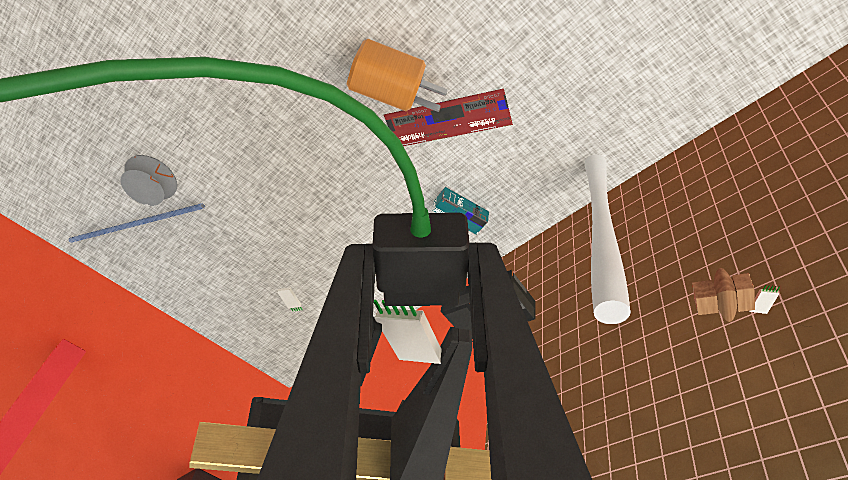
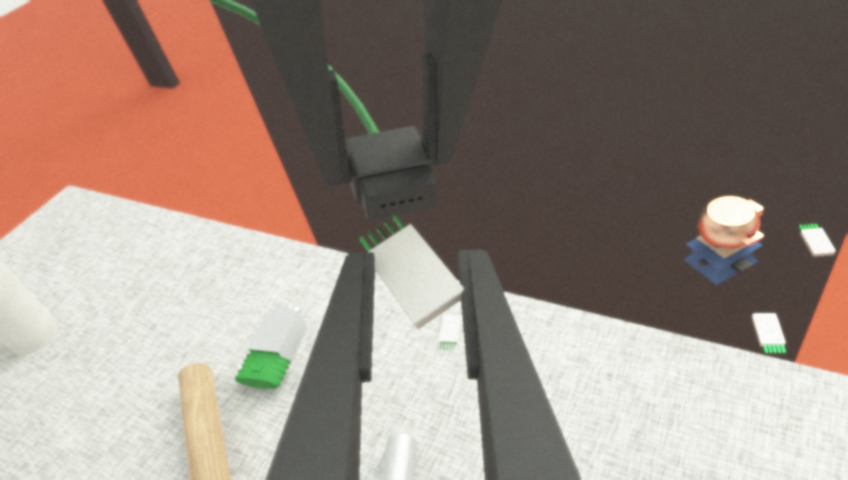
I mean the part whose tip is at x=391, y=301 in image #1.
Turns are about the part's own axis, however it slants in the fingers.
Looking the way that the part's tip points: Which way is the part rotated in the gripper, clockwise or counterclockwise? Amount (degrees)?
Counterclockwise, 15°

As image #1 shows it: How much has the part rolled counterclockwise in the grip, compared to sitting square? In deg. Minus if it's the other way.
-15

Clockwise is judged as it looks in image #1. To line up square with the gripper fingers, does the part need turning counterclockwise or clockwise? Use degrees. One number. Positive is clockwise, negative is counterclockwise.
-15

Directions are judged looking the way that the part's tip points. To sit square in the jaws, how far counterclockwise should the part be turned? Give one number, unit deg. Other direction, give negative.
-15
